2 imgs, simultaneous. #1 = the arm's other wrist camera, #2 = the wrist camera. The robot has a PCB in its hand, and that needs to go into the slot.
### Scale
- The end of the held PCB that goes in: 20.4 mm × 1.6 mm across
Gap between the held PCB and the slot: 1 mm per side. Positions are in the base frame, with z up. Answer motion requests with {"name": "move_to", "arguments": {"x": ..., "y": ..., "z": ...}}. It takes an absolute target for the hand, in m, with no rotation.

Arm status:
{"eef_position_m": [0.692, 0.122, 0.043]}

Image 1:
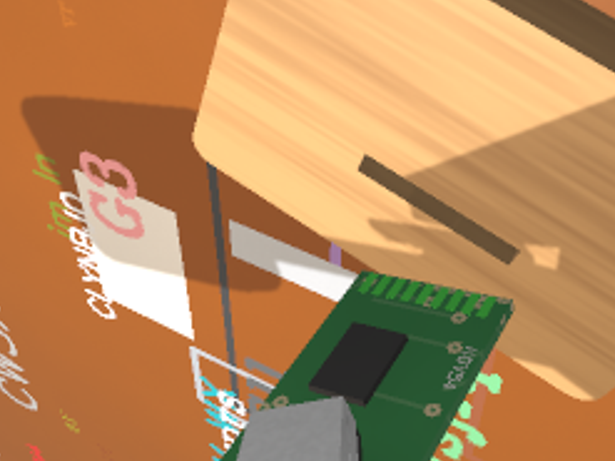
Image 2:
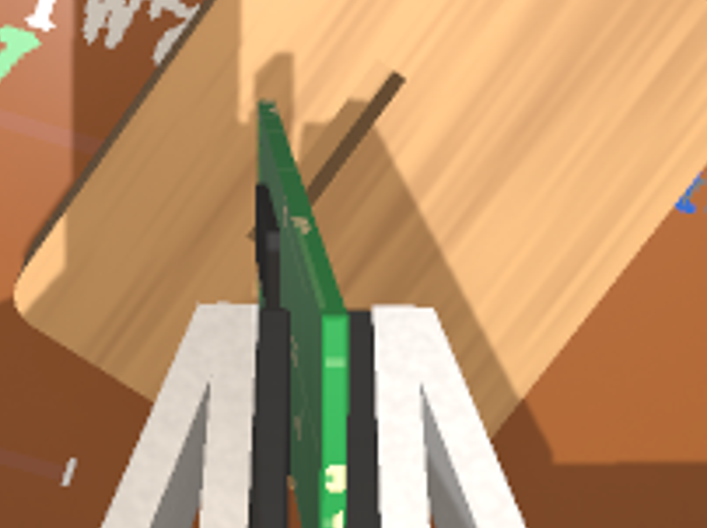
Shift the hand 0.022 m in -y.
{"name": "move_to", "arguments": {"x": 0.692, "y": 0.100, "z": 0.043}}

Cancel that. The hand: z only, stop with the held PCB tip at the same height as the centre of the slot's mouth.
{"name": "move_to", "arguments": {"x": 0.692, "y": 0.122, "z": 0.036}}
